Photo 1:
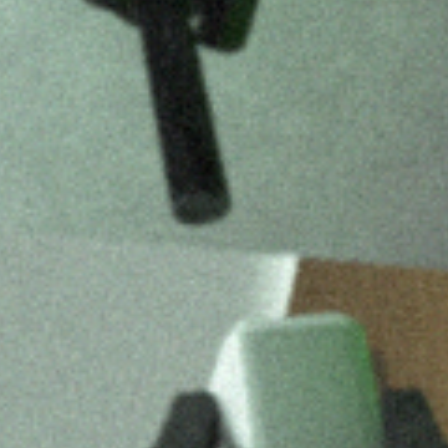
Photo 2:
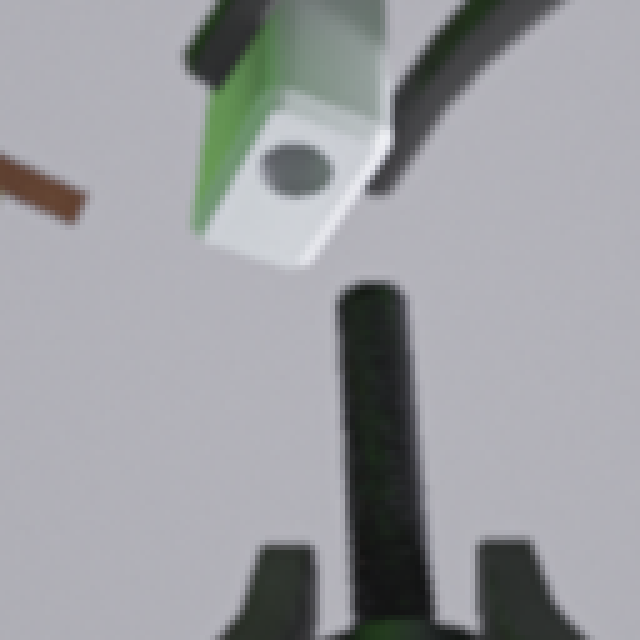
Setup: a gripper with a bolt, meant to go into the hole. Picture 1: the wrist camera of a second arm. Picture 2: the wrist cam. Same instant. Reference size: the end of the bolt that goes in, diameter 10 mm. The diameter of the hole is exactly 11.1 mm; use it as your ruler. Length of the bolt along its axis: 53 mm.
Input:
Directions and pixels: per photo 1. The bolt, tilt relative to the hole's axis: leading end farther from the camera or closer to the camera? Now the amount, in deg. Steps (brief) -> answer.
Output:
Leading end at (202, 211)
30 mm back along its center line: (173, 64)
If it were straight, that would be at (184, 61)
The difference has a component of 1.4 px farther from the camera
At about 3.69 px/mm, that's 1.4 / 3.69 = 0.4 mm
Its tail end leans asin(0.4 / 30) = 1° that way, so its leading end points closer to the camera
=> 1° closer
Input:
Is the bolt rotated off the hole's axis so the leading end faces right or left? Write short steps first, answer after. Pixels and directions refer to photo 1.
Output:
Leading end at (202, 211)
30 mm back along its center line: (173, 64)
If it were straight, that would be at (184, 61)
The difference has a component of 11.9 px left
At about 5.76 px/mm, that's 11.9 / 5.76 = 2.1 mm
Its tail end leans asin(2.1 / 30) = 4° that way, so its leading end points right
=> right
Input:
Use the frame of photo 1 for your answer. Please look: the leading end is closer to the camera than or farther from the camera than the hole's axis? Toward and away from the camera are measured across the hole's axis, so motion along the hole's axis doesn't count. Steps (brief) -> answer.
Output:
Photo 1: leading end at (202, 211), hole at (287, 339)
Photo 2: leading end at (372, 299), hole at (295, 171)
Let g be the gap along the axis, d the offset away from photo 1's camera, and s the offset to the right in photo 1
s ≈ -10.3 mm
In photo 1 it looks 21.9 mm out along the axis: 0.95 g - 0.32 d - 0.01 s = 21.9
In photo 2 it looks 16.2 mm out along the axis: 0.69 g + 0.61 d - 0.38 s = 16.2
Solving: g = 21.5 mm, d = -4.2 mm
=> closer
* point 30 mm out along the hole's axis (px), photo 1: (260, 171)
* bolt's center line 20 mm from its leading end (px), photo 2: (381, 432)
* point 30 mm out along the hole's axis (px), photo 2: (286, 338)
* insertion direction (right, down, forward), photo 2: [-0.01, -0.77, 0.64]
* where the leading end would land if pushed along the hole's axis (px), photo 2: (370, 185)
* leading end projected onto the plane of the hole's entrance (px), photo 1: (217, 340)
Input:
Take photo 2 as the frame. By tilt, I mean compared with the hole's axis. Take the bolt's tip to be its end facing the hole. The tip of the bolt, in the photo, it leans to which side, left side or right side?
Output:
left
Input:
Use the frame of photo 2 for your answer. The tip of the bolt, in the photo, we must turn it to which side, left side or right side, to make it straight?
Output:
right
